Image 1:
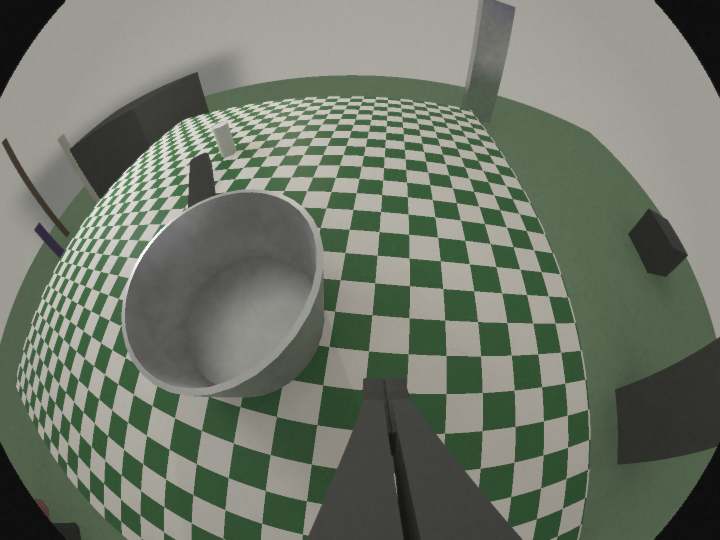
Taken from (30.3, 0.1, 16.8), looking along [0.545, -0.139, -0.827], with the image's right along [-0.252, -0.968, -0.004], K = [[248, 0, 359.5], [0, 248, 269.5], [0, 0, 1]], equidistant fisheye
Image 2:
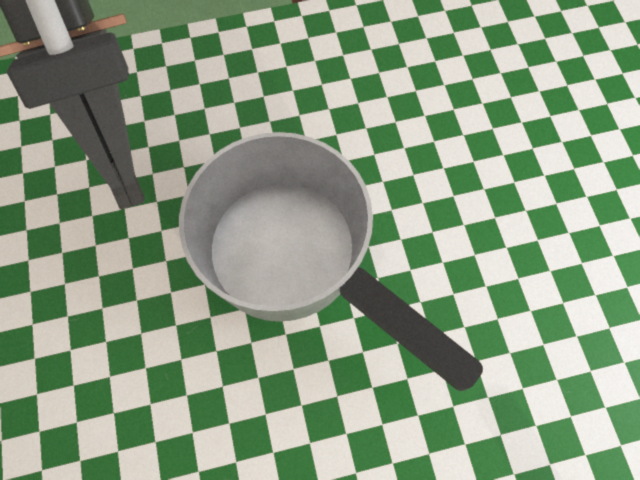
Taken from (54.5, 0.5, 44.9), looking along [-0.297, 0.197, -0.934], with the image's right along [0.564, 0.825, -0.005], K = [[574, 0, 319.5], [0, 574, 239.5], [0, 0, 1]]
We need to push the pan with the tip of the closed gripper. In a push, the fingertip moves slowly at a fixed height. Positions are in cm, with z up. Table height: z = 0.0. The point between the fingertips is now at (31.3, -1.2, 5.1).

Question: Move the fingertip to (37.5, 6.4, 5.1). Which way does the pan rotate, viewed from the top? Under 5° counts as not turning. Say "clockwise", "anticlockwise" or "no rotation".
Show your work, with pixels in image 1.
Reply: The push goes from (383, 388) to (224, 307).
In image 1, it goes mostly left.
The center of mass is at (231, 296). Projected to the push's height, it's at (216, 277).
The push's line passes below the center of mass.
Pushing left, below the center of mass, turns it clockwise.
Answer: clockwise

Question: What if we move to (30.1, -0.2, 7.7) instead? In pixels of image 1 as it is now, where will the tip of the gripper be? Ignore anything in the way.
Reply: (371, 419)

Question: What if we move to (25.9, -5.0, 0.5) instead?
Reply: (456, 453)

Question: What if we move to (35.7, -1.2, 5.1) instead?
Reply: (359, 308)

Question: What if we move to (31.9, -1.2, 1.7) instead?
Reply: (375, 387)

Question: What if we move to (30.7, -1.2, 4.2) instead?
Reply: (385, 402)

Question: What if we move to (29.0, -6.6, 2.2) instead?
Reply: (475, 400)
